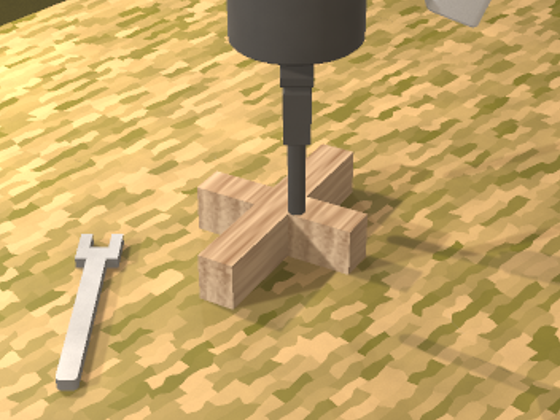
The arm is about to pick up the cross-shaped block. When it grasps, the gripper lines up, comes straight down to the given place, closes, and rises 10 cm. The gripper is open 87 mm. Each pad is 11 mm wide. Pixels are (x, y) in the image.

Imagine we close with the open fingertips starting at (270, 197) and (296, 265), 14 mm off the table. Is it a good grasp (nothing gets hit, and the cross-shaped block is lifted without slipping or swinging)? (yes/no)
yes
